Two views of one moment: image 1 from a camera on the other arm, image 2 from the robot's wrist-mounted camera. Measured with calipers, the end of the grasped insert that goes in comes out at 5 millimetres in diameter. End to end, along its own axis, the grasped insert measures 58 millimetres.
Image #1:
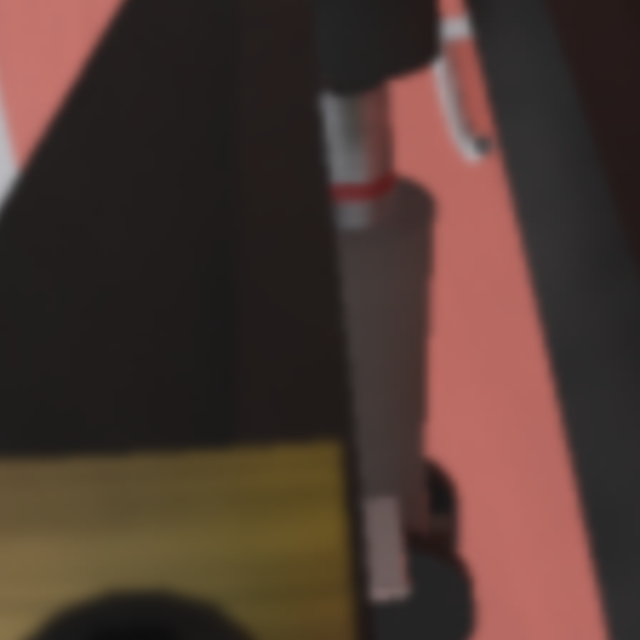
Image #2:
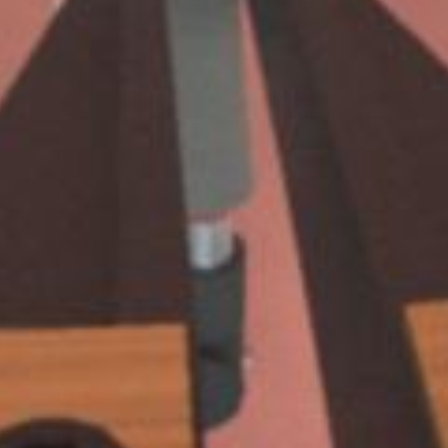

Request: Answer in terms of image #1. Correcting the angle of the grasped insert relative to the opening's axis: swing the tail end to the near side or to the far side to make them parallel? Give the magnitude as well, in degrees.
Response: 0 degrees
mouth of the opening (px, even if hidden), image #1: x=373, y=53
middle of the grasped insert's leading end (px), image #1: x=347, y=79
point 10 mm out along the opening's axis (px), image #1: x=381, y=201
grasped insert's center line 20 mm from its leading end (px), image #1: x=366, y=360
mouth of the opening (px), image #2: x=207, y=251
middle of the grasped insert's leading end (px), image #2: x=206, y=251
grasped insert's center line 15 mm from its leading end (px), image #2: x=203, y=130
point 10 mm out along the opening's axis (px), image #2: x=206, y=174
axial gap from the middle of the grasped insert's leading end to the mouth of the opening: 1.4 mm
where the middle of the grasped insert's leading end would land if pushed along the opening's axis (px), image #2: x=206, y=261
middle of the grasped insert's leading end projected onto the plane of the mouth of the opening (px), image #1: x=346, y=57
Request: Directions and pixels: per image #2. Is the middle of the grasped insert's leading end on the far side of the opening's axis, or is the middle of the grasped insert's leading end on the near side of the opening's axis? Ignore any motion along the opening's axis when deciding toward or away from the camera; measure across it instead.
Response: near side
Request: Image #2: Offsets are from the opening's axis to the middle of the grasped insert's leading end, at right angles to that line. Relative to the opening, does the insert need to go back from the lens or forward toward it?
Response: Back from the lens, 1.7 mm.
